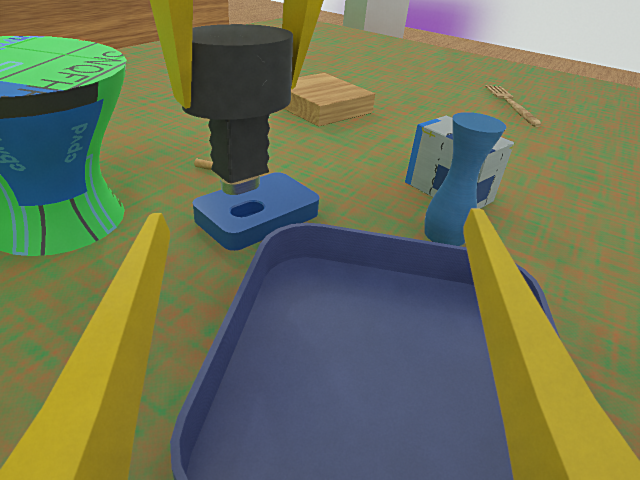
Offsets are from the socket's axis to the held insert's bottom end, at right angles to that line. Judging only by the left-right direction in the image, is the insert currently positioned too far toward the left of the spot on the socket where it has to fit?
Yes
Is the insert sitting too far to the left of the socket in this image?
Yes
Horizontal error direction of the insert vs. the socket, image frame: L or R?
L
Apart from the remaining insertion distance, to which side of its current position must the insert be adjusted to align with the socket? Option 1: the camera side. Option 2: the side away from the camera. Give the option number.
2
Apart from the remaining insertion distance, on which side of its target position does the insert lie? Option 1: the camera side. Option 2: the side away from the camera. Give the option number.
1
